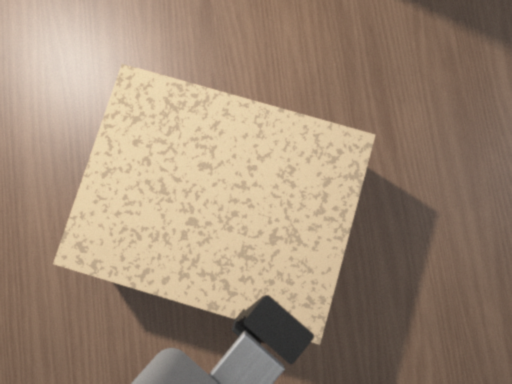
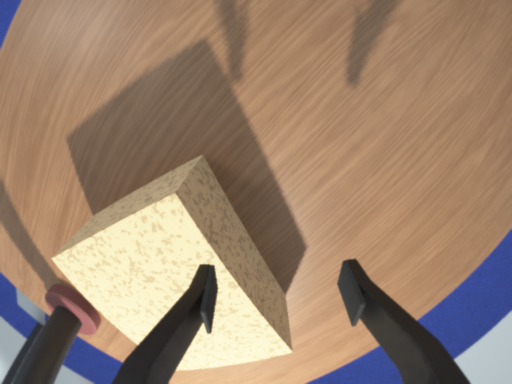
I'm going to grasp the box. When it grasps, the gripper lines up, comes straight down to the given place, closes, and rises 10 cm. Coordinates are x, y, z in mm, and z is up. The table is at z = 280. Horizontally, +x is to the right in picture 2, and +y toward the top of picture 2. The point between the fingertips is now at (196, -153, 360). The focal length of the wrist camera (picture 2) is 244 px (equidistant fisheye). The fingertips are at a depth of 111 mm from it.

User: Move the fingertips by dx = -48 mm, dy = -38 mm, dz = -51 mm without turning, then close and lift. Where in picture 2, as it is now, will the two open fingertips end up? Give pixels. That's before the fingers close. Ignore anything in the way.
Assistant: (169, 262) and (246, 264)

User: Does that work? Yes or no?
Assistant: No

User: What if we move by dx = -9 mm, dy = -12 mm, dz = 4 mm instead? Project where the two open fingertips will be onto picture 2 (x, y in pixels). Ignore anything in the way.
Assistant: (201, 296) and (320, 294)

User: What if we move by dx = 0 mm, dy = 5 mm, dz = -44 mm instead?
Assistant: (225, 220) and (321, 218)

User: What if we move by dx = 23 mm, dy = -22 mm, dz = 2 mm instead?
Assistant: (263, 308) and (369, 299)

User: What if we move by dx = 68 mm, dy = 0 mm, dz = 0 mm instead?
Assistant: (353, 272) and (441, 258)
